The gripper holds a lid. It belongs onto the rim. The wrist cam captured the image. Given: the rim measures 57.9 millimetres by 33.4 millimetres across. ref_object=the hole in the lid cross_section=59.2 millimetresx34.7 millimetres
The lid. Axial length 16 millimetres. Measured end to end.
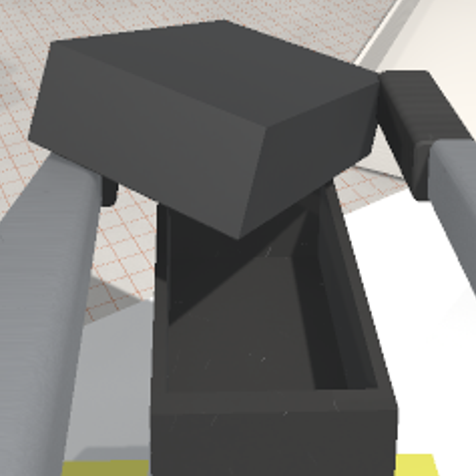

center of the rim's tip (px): (256, 264)

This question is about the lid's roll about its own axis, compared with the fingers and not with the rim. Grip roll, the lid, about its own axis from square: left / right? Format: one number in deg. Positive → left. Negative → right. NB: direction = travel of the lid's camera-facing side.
30
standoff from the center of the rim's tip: 11.8 mm

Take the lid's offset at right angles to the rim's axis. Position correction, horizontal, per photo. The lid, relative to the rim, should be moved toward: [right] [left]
Right

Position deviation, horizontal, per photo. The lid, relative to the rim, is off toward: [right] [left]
Left
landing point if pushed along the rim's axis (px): (218, 206)

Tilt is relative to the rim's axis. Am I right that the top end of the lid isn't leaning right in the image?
No

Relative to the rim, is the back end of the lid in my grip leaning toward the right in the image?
Yes
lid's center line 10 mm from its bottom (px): (231, 95)

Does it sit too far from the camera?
Yes.

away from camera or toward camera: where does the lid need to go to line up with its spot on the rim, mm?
toward camera, 15.1 mm

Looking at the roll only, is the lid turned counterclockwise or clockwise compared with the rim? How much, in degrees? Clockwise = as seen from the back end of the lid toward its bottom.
31° clockwise

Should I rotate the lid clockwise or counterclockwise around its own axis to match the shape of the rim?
counterclockwise

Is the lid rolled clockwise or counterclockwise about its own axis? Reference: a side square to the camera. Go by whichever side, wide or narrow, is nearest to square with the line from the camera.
clockwise

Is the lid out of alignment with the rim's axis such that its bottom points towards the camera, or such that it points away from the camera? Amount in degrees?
14° towards

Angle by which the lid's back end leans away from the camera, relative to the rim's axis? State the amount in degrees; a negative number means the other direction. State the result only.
14
